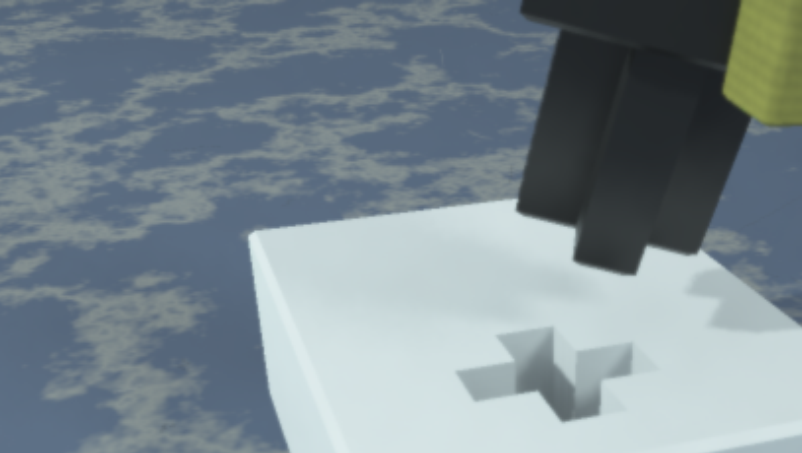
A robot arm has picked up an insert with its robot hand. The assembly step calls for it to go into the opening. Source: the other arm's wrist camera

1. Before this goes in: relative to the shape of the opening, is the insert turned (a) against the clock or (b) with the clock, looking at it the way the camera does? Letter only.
b
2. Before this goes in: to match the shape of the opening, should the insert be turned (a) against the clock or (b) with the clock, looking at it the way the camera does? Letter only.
a
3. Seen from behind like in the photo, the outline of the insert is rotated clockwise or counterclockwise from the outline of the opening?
clockwise
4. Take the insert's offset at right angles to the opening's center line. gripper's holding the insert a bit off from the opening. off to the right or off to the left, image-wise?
to the right
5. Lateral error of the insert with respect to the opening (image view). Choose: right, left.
Right
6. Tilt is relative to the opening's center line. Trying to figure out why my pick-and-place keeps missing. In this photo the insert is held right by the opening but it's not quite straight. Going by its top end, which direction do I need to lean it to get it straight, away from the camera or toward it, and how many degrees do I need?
Away from the camera, 11°
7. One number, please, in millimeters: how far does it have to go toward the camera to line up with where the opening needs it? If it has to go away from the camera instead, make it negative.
+17.6 mm
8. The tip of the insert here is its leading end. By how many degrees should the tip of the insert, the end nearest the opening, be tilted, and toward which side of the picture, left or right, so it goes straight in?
13° to the right
